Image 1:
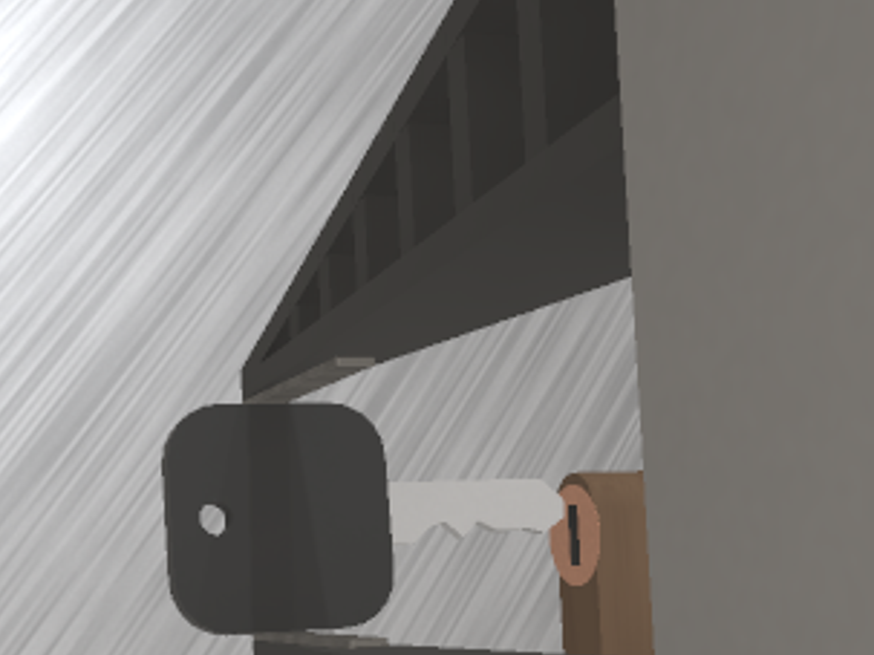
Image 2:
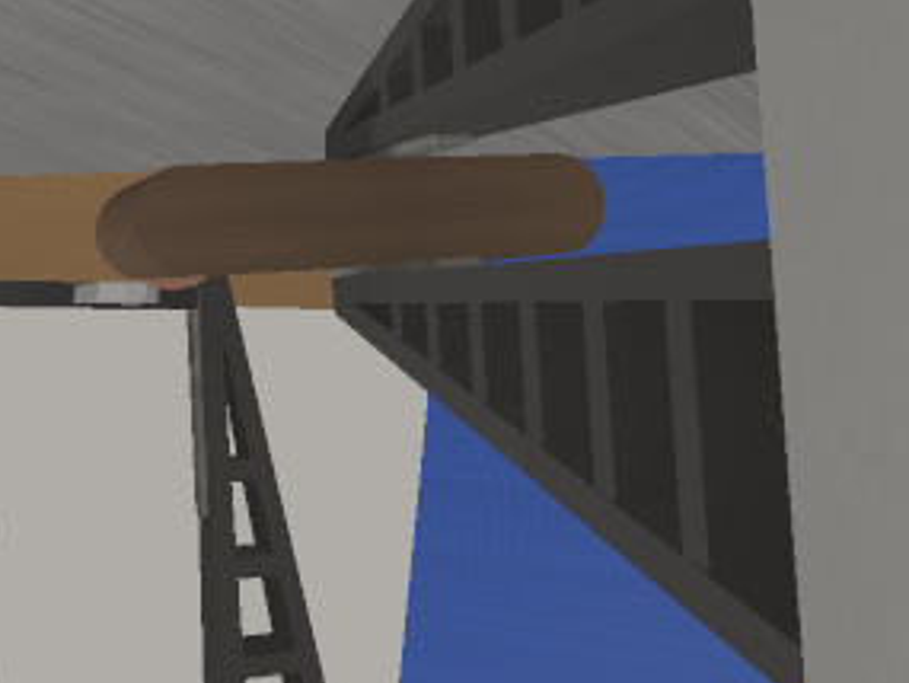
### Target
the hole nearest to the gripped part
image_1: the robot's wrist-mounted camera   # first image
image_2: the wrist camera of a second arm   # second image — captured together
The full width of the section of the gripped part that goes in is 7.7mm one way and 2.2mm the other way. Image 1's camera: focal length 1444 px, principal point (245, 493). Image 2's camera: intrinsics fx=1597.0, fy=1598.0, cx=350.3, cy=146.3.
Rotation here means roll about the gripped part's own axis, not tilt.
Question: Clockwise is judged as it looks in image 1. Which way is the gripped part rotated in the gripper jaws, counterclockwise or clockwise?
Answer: counterclockwise

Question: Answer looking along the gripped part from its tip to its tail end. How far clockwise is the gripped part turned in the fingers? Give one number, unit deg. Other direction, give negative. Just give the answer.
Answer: +4

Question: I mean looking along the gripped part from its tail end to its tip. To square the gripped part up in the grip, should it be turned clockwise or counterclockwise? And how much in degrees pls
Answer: clockwise, 4 degrees
